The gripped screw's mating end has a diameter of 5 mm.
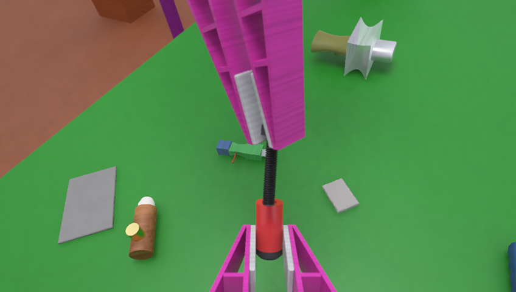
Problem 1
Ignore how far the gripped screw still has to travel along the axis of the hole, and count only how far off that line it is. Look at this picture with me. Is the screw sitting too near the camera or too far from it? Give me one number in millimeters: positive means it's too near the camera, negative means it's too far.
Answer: +11 mm
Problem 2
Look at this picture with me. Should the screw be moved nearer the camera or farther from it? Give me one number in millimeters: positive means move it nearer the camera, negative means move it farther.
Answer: -11 mm
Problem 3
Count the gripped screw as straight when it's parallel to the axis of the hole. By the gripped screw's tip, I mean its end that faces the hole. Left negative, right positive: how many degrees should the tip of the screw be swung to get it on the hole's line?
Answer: 3°
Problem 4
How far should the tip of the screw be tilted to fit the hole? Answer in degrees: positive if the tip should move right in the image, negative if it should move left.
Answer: +3°
